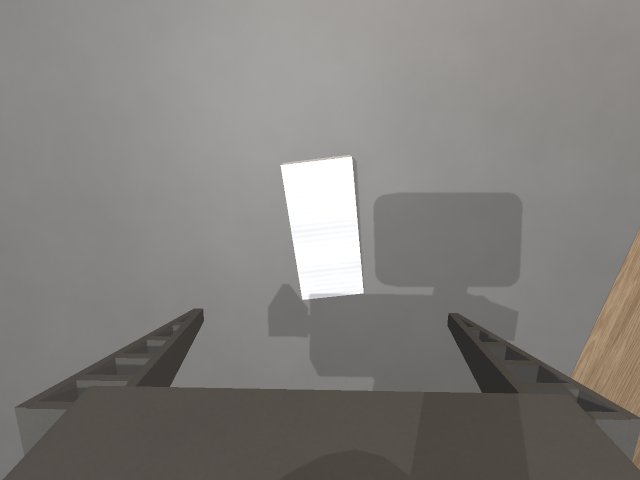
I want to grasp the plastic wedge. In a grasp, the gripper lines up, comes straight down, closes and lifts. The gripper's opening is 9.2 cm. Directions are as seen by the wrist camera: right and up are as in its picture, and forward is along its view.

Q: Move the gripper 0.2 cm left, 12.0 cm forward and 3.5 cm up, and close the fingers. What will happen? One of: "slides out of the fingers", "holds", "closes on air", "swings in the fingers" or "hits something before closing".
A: holds
